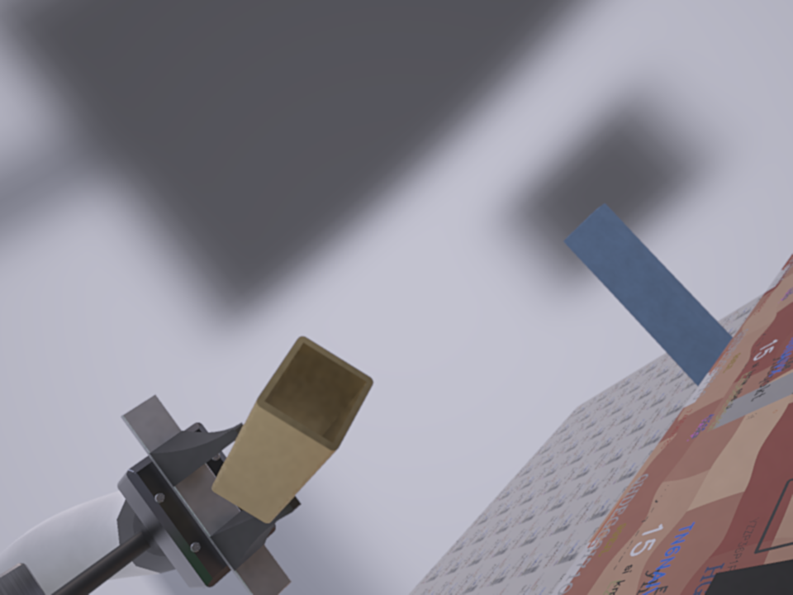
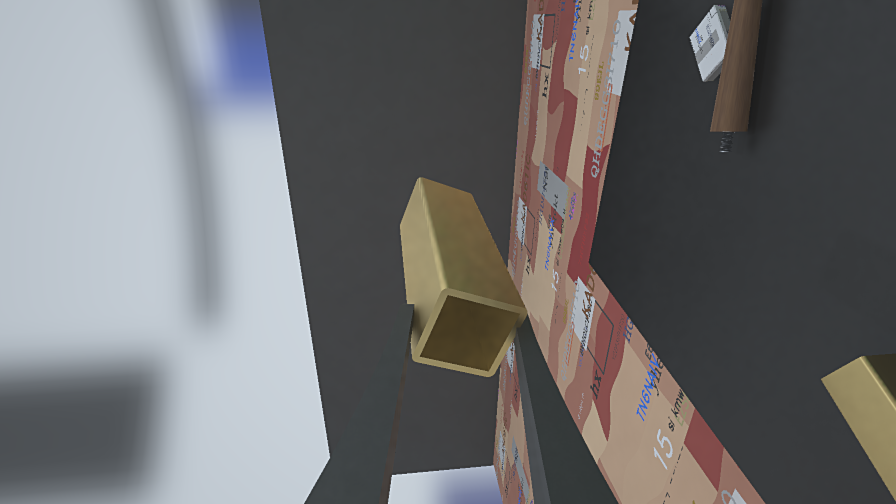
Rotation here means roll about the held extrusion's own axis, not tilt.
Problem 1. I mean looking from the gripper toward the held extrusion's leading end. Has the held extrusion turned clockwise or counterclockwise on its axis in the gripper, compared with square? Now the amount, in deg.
20° clockwise
